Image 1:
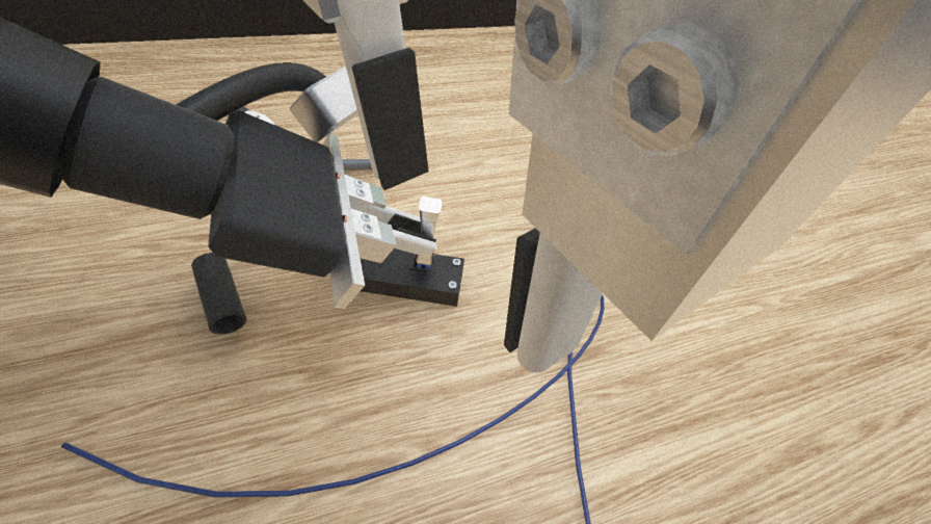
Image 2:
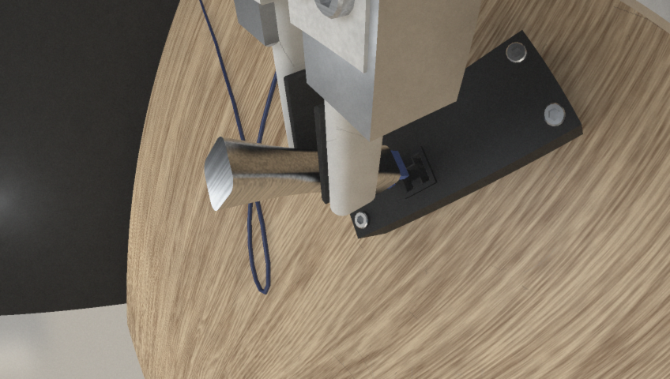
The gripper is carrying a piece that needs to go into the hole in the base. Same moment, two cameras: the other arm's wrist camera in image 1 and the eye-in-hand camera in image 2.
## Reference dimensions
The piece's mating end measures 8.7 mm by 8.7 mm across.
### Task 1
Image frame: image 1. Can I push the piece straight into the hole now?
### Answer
Not yet. Tilt the piece's back end 3° to the left, pivoting on its tip. Turn it 2° clockwise, as seen from its back end. Move the piece 3.1 mm to the left and 3.3 mm further from the camera. Then slide it straight in.

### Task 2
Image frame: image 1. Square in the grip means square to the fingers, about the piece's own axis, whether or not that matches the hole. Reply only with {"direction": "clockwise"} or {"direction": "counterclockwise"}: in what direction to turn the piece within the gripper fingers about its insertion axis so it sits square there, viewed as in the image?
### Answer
{"direction": "counterclockwise"}

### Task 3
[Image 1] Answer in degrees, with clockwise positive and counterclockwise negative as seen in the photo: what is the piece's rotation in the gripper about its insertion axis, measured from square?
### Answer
+22°
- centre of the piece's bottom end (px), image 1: [424, 263]
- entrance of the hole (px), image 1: [419, 263]
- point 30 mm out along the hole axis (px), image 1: [419, 235]
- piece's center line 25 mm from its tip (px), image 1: [426, 240]
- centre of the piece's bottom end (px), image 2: [394, 169]
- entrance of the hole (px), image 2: [412, 172]
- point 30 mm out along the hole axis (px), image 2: [348, 169]
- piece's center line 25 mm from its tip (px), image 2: [336, 171]
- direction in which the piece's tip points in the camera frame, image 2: [0.73, -0.06, 0.68]
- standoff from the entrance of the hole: 3.8 mm
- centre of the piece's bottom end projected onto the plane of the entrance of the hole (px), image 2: [400, 170]
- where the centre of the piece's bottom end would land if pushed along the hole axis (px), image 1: [424, 266]
